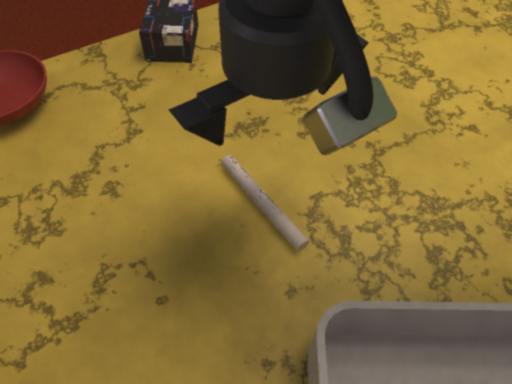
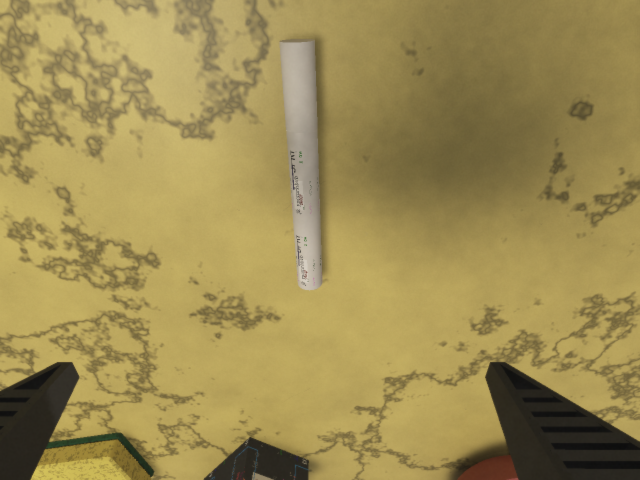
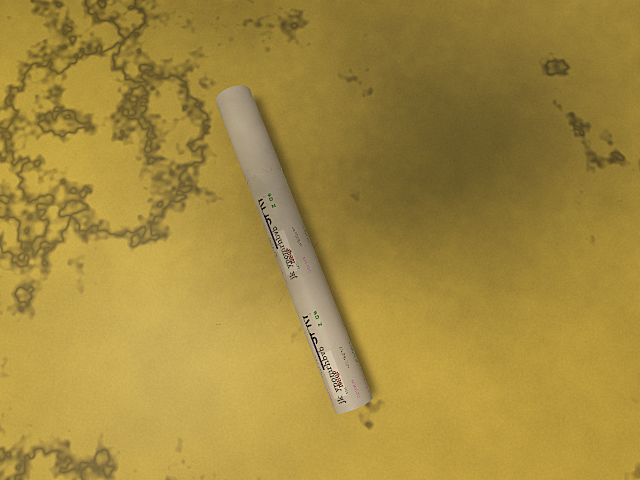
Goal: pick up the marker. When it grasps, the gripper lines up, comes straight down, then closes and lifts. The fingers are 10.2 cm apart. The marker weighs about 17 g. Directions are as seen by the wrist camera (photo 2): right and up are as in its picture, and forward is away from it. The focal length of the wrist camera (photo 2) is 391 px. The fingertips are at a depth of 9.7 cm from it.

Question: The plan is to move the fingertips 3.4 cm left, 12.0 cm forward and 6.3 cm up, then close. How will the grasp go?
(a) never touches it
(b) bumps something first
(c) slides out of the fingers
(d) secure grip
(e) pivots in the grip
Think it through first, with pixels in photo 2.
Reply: Open fingertips: (149, 184) and (332, 183)
Their height above the table: 0.7 cm
Way in: clear.
The fingers overlap it by 0.9 cm from their tips.
Width at the pads: 1.6 cm
Once gripped, the pads press on it head-on.
Weight: about 17 g
Center of mass: (304, 181), 0.2 cm horizontally from the middle of where it's gripped
The pads can hold that.
Answer: d

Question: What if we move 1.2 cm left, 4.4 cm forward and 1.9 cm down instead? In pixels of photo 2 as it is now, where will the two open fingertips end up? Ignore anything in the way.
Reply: (118, 380) and (400, 380)

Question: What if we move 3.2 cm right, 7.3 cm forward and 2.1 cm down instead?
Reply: (254, 362) and (490, 362)
